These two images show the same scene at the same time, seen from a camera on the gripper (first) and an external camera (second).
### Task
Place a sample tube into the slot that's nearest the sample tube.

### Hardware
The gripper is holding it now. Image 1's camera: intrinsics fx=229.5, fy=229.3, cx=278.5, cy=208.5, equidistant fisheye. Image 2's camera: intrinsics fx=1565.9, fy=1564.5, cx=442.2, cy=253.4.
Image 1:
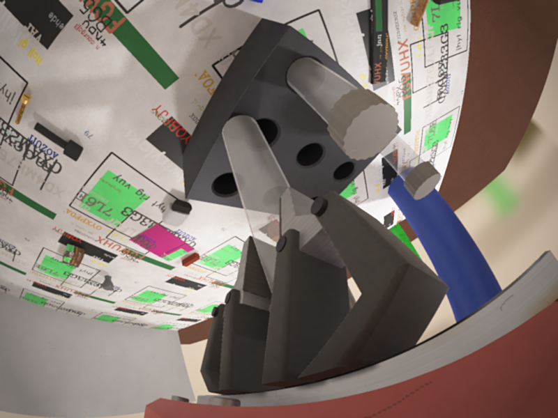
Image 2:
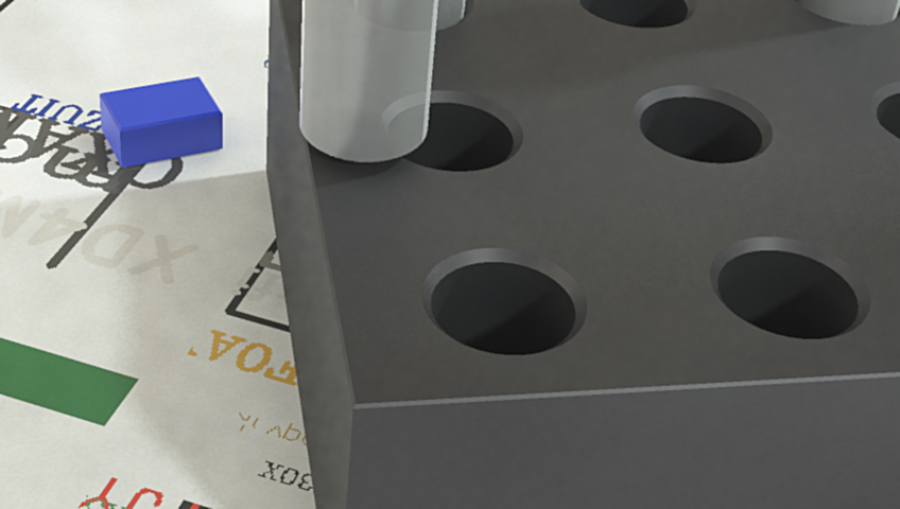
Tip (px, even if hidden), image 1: [240, 130]
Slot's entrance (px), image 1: [261, 135]
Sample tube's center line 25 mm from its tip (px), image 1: [249, 153]
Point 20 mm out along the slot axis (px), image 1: [271, 152]
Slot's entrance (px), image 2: [451, 129]
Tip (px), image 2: [363, 129]
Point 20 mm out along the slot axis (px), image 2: [461, 36]
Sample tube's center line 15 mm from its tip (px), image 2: [367, 58]
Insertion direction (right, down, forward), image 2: [-0.09, 0.78, 0.62]
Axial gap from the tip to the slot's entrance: 2 mm
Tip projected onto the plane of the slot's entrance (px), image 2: [362, 137]
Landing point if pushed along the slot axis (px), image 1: [239, 129]
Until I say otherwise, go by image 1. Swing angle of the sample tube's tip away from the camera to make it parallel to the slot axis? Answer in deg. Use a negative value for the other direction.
0
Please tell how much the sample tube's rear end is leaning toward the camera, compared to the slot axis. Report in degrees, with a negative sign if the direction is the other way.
0
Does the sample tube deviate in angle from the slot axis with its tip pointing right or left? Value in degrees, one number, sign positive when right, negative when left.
0
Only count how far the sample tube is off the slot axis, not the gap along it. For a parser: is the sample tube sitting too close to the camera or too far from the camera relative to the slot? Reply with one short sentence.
It is too close to the camera.
